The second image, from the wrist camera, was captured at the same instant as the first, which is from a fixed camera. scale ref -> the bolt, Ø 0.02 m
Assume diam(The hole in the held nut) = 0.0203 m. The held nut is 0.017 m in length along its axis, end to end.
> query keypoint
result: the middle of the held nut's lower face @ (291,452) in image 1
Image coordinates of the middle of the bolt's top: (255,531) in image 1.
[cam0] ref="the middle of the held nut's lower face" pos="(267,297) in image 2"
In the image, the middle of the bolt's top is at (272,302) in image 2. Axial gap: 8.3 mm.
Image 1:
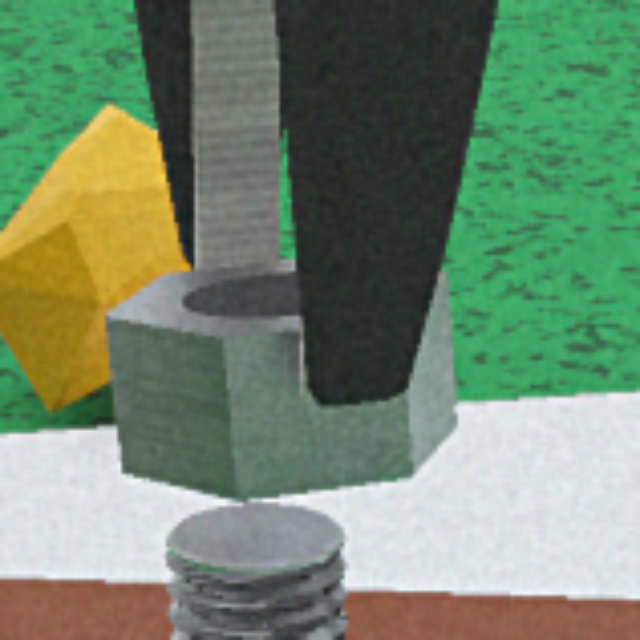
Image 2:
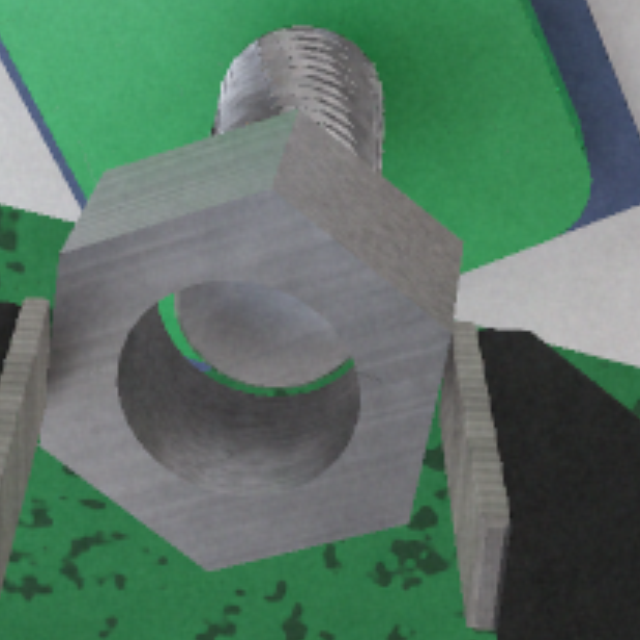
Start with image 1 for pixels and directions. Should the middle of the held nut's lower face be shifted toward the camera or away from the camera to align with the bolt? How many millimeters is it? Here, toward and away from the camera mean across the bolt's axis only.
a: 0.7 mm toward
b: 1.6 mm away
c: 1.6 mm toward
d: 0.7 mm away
c

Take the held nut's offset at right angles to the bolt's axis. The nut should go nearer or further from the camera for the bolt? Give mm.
Nearer, 1.6 mm.

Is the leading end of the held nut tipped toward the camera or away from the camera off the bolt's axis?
Toward

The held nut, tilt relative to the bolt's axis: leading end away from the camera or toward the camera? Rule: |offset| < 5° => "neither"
neither
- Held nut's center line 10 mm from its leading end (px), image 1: (284,360)
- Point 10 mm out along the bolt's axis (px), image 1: (251,443)
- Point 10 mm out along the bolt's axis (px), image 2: (265,351)
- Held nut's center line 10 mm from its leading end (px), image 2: (250,350)
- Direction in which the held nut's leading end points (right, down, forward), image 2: [0.18, -0.49, 0.85]
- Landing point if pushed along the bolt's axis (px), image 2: (273,258)
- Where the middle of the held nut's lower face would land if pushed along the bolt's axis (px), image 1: (294,525)
